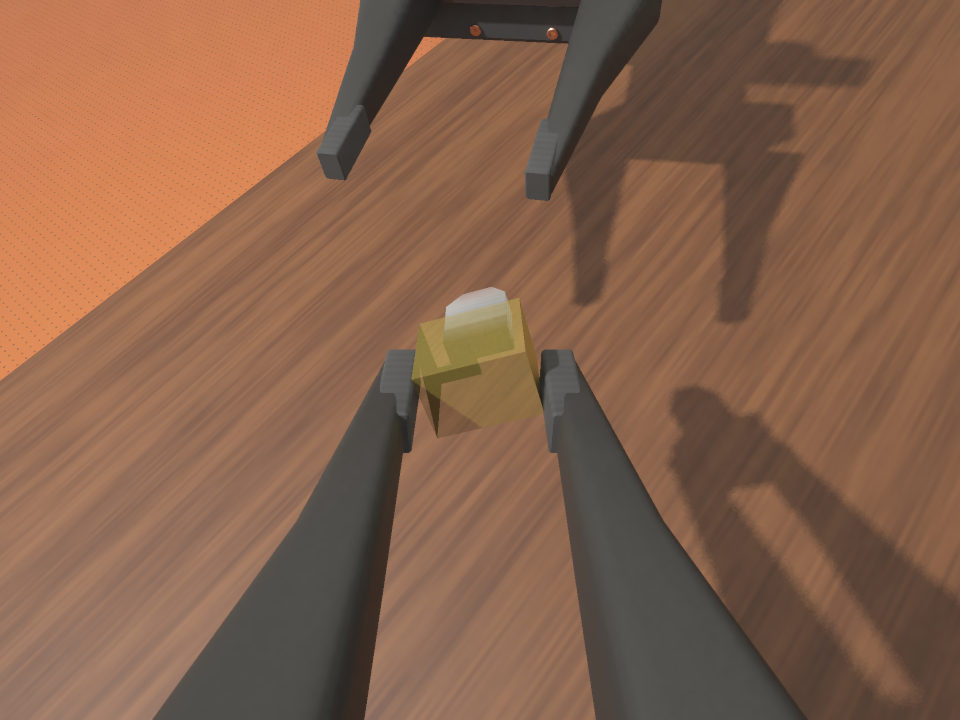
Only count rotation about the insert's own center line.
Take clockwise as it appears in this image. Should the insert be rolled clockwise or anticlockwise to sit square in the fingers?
clockwise
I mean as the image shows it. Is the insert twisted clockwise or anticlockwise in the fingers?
anticlockwise
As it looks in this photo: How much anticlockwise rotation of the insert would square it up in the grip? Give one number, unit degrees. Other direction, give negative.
-17
